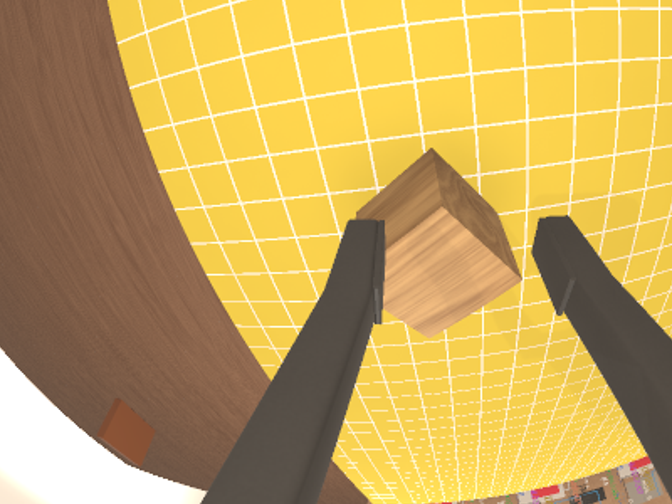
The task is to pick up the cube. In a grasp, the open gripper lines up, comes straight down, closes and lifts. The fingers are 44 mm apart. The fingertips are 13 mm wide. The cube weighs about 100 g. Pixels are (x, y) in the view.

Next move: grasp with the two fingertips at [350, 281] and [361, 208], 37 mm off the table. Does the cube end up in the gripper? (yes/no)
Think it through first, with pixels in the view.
Way in: clear.
The fingers overlap it by 18 mm from their tips.
They only catch its edge, so the first finger pushes it aside.
Answer: no
